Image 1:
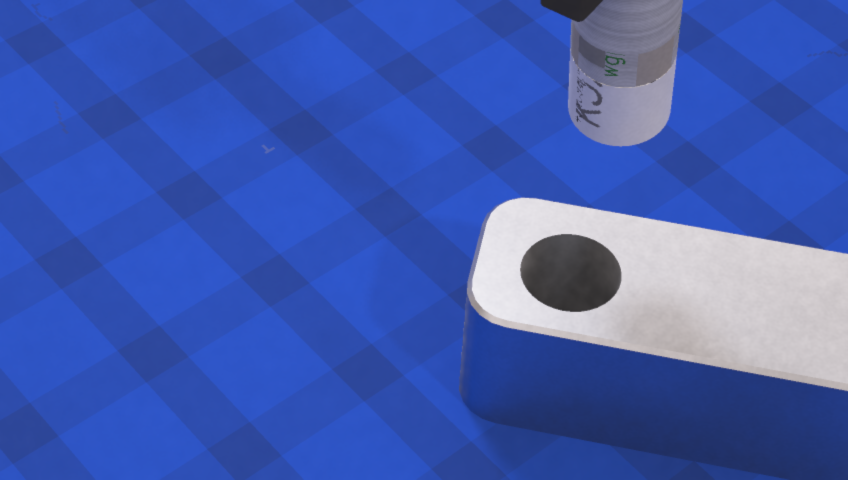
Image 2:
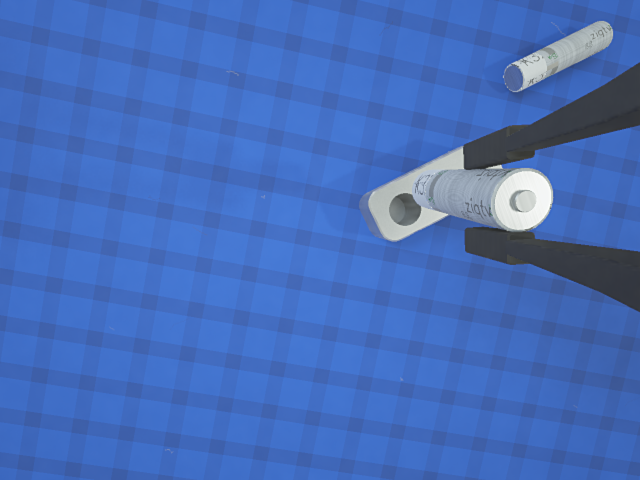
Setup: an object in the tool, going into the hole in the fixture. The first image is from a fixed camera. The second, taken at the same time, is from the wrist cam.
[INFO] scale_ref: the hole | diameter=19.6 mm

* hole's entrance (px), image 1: (570, 272)
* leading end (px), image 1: (619, 107)
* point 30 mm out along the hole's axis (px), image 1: (586, 165)
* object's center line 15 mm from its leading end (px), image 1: (623, 52)
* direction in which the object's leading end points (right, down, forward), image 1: [0.04, 0.57, 0.82]
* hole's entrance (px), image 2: (405, 209)
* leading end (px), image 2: (430, 189)
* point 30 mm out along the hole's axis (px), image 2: (424, 208)
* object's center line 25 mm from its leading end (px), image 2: (455, 192)
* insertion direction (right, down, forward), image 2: [-0.05, -0.06, 1.00]
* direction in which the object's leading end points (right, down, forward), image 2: [-0.06, -0.19, 0.98]
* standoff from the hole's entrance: 37.8 mm
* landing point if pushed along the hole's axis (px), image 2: (405, 194)
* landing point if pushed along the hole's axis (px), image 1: (596, 245)

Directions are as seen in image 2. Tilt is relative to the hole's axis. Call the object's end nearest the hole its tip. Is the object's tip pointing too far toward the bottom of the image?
No

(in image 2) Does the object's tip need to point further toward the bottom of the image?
Yes

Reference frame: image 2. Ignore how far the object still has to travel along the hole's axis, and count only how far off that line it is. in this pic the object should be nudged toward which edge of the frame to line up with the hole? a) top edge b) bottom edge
b

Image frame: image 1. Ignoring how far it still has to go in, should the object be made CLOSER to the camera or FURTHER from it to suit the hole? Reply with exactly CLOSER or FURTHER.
CLOSER

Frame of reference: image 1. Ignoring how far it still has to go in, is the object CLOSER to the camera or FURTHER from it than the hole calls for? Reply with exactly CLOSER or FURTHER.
FURTHER

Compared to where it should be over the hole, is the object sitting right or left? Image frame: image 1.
right

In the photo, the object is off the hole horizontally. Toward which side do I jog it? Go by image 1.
The left side
